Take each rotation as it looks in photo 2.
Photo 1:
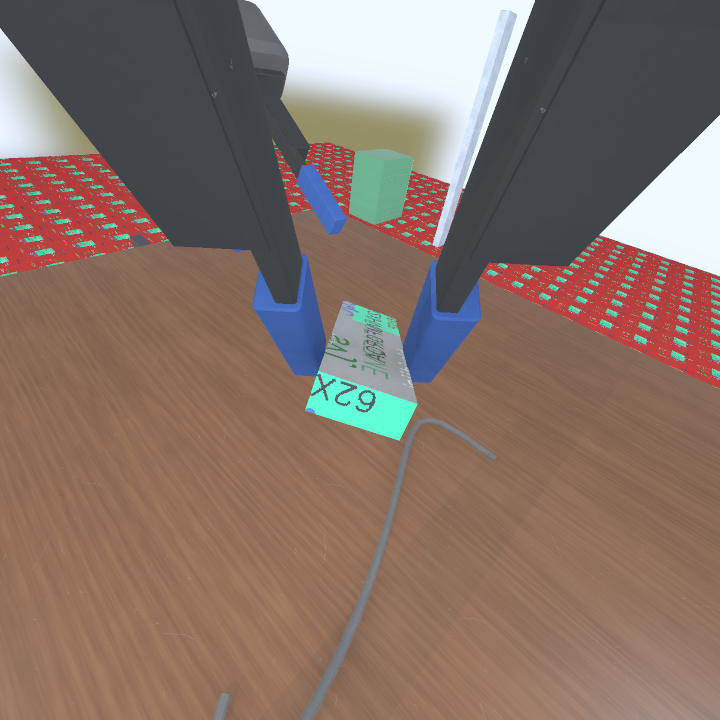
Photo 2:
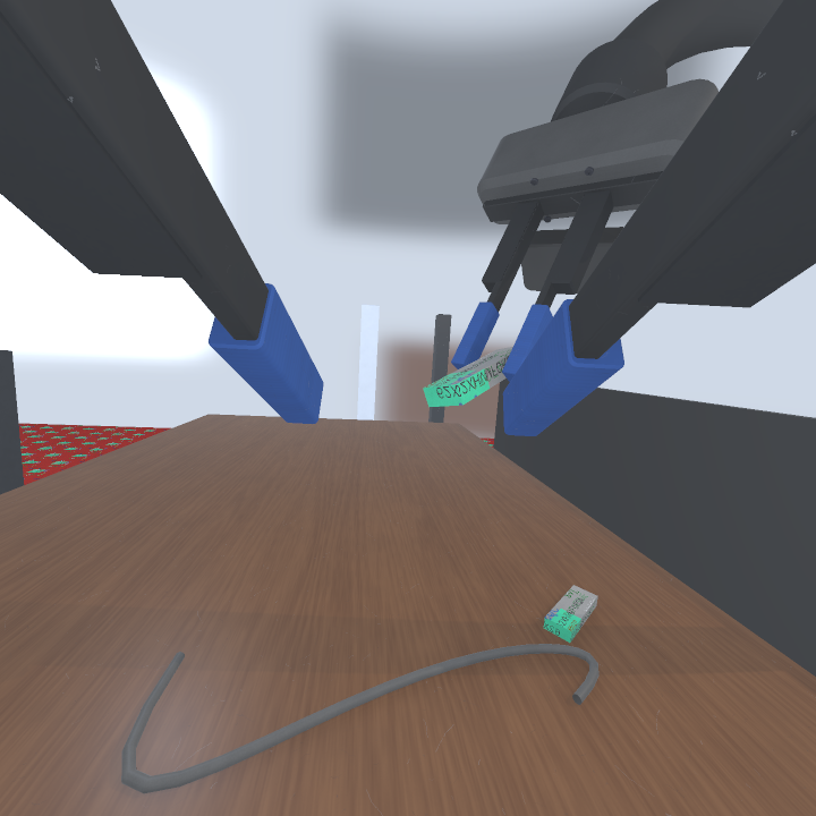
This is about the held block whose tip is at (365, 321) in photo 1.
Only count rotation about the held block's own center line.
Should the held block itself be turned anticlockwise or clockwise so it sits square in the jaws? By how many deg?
clockwise, 17.0 degrees
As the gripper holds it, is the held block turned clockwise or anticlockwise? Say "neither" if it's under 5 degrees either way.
anticlockwise
